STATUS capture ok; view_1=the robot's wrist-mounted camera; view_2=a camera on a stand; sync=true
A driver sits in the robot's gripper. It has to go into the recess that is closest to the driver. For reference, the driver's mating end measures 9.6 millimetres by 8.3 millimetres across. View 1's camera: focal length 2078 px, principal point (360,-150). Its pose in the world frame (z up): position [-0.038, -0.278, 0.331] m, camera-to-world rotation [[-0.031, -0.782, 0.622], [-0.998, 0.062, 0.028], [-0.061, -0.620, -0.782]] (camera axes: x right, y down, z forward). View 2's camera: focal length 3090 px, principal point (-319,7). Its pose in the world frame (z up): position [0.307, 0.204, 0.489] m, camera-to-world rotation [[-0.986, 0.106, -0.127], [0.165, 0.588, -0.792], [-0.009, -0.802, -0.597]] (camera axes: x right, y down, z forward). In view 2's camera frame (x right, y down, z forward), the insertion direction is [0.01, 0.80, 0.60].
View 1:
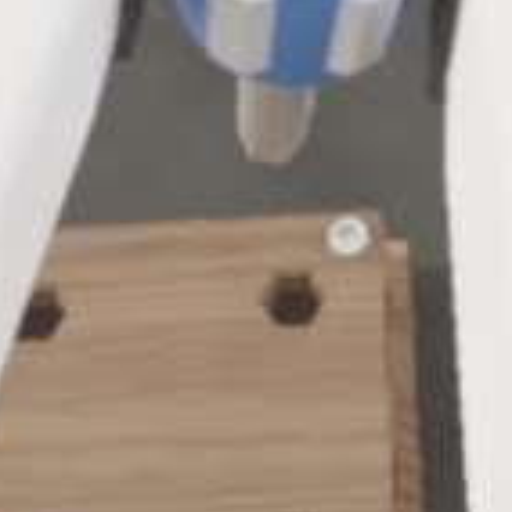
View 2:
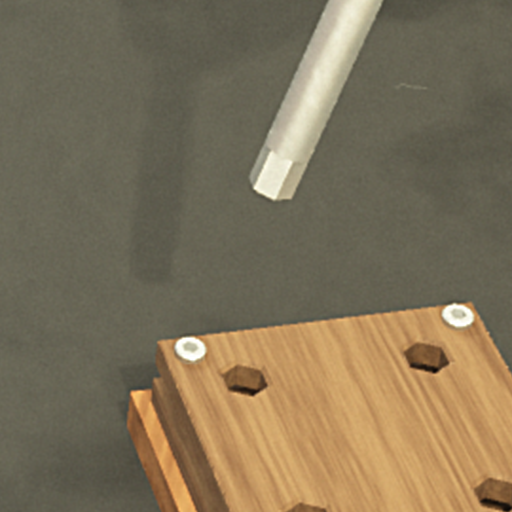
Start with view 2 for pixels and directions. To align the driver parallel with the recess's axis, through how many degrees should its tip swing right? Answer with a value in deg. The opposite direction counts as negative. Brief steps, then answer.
Tip at (269,190)
30 mm back along its center line: (325,66)
If it were straight, that would be at (284,74)
The difference has a component of 39.5 px right
At about 5.11 px/mm, that's 39.5 / 5.11 = 7.7 mm
Its top leans asin(7.7 / 30) = 15° that way, so its tip points left
=> 15
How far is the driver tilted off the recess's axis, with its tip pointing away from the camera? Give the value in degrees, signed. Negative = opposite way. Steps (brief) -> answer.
If it were straight, the driver would be seen about 51° from end-on
It's seen about 66° from end-on
Its top leans 66 - 51 = 15° farther from the camera, so its tip points closer to the camera
=> -15
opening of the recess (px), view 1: (293,297)
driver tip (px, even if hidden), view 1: (271,133)
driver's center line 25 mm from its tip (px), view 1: (276,94)
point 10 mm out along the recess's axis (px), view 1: (287,268)
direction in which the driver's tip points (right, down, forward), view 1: [-0.07, 0.33, 0.94]
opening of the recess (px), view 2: (245,377)
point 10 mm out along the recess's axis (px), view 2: (249,343)
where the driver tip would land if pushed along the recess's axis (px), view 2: (244,373)
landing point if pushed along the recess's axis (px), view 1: (301,298)
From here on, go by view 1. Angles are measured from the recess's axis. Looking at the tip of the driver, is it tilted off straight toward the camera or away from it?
Away
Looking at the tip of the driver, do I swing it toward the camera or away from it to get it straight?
Toward
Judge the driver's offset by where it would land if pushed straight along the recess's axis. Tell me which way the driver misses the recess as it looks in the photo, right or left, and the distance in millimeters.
Right, 1.3 millimeters
